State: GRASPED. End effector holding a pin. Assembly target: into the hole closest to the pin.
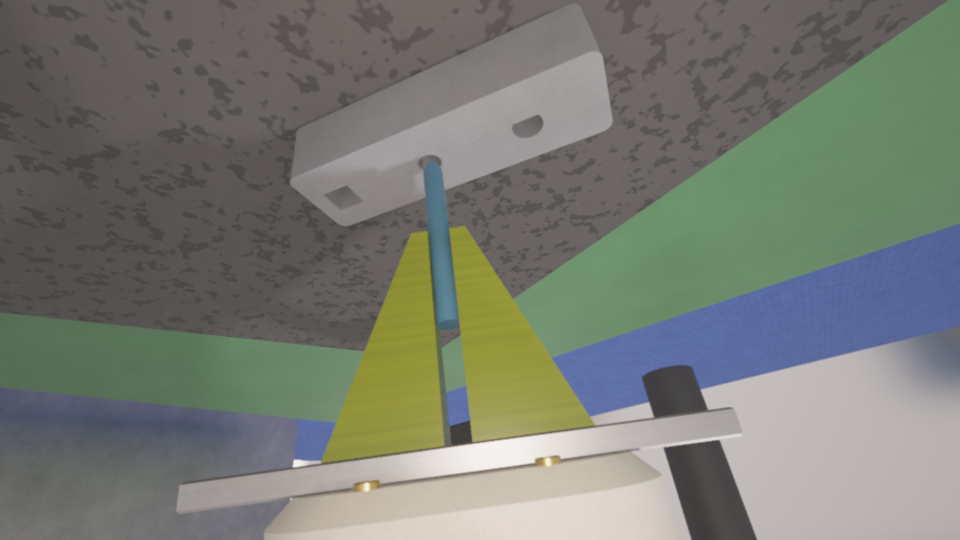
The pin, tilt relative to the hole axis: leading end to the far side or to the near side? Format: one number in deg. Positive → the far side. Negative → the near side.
1
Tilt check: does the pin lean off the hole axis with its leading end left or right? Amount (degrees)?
1° left
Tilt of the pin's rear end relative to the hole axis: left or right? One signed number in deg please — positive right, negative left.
1
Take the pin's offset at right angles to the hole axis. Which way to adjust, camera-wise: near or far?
Far.
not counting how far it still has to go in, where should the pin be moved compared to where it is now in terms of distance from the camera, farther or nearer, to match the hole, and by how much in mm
farther, 1.7 mm
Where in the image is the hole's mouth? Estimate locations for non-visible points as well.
(429, 164)
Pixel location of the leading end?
(431, 163)
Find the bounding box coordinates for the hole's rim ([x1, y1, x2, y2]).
[418, 156, 441, 172]
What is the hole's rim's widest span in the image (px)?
23
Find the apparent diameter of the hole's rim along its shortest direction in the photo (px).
16
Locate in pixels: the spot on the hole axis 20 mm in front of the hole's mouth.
(434, 214)
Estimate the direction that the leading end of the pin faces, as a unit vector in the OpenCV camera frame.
[-0.13, -0.85, 0.51]
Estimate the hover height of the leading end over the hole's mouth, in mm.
1.5
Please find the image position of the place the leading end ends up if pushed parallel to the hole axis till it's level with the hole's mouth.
(431, 160)
